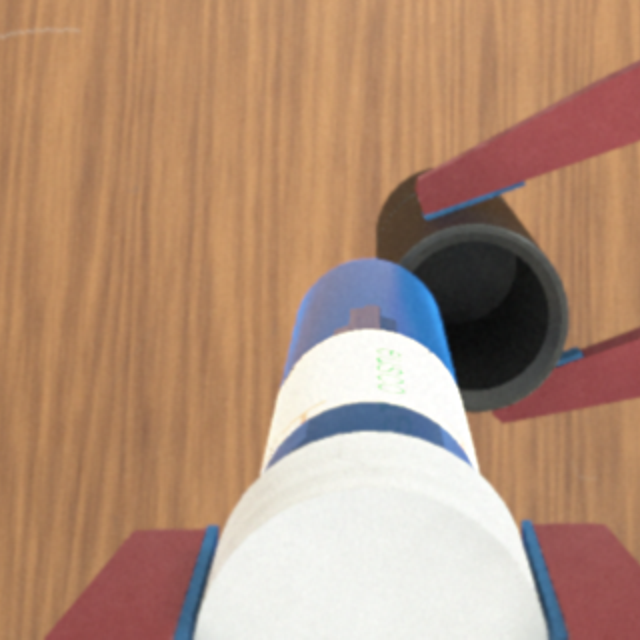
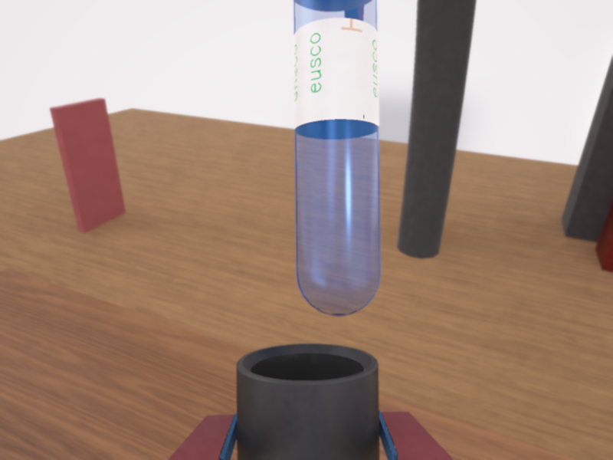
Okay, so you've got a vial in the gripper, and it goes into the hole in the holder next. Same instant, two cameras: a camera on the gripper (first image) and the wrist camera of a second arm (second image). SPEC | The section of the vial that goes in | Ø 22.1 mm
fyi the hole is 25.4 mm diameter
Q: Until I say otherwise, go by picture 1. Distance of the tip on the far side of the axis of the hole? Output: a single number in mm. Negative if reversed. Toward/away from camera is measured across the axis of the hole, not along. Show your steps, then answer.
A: Picture 1: tip at [367, 314], hole at [474, 319]
Picture 2: tip at [338, 314], hole at [307, 359]
Let g be the gap along the axis, d the offset away from picture 1's camera, and s the offset to the right in picture 1
s ≈ -16.9 mm
In picture 1 it looks -6.2 mm out along the axis: 0.28 g + 0.95 d + 0.15 s = -6.2
In picture 2 it looks 11.2 mm out along the axis: 0.96 g + 0.04 d - 0.26 s = 11.2
Solving: g = 7.3 mm, d = -6.0 mm
Final answer: -6.0

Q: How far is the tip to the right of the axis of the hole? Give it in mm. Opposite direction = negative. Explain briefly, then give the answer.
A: Tip at [367, 314], hole at [474, 319]
Gap along the axis ≈ 7.2 mm
Pushed straight in, it lands at [367, 302]
Its miss has a component of 102.1 px left
Scale that way ≈ 6.03 px/mm
Offset = 102.1 / 6.03 = 16.9 mm
Final answer: -16.9
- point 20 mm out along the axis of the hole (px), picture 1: [487, 355]
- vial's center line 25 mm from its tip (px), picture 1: [368, 362]
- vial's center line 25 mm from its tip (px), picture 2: [337, 219]
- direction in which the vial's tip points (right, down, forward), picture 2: [0.01, 1.00, -0.02]
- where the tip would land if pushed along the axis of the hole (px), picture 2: [338, 342]
